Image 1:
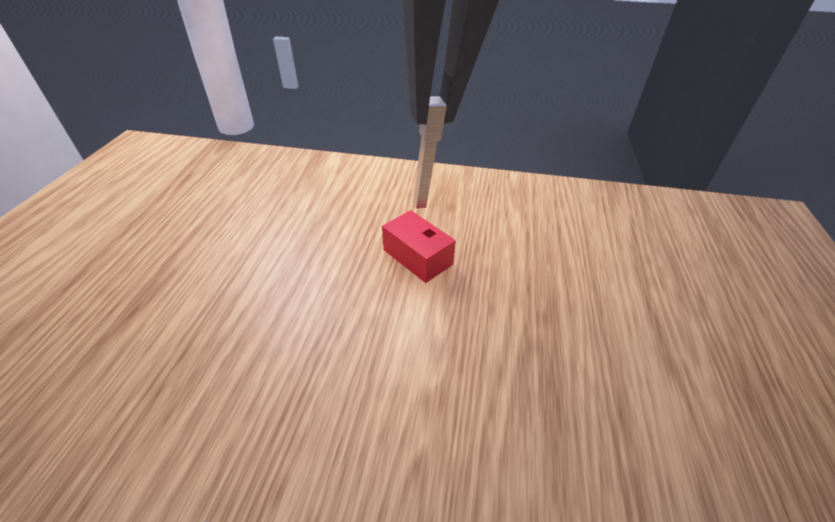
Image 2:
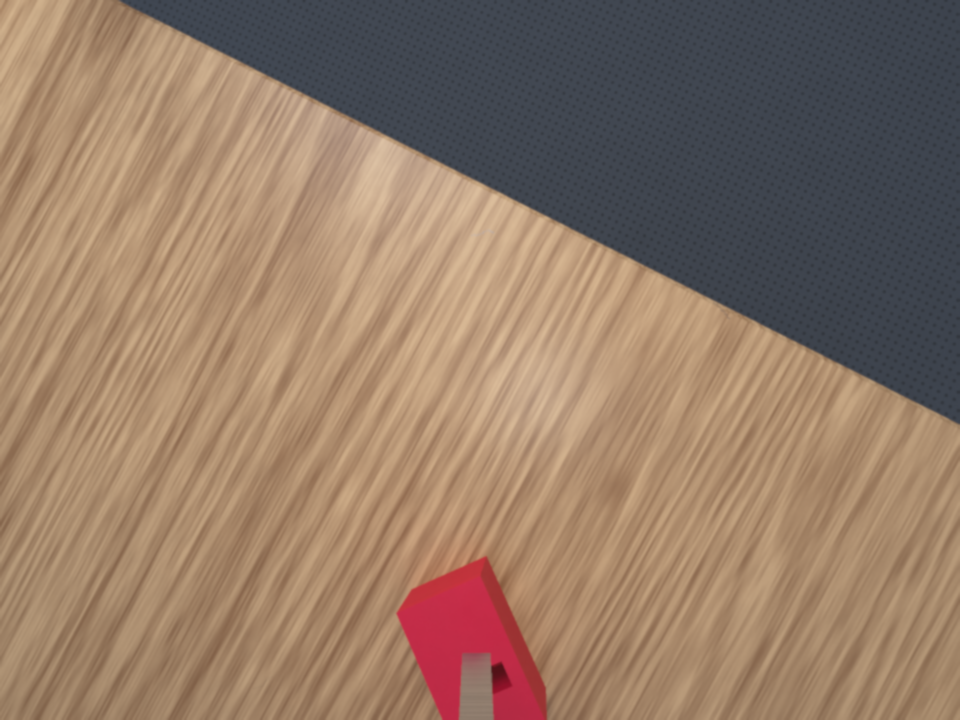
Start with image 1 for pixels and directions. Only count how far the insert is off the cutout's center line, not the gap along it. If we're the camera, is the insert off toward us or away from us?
away from us

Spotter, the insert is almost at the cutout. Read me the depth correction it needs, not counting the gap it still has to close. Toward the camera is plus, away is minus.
+10 mm

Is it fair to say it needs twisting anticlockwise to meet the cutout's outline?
Yes

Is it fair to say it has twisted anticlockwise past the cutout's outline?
No

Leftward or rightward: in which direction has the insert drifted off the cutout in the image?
Leftward

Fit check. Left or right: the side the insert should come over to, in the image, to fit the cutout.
Right

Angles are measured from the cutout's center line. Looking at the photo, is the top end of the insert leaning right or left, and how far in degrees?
Right, 6.1°

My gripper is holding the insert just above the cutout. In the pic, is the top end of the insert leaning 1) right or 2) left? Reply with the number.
1

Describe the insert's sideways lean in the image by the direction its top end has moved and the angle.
Right, 6.1°
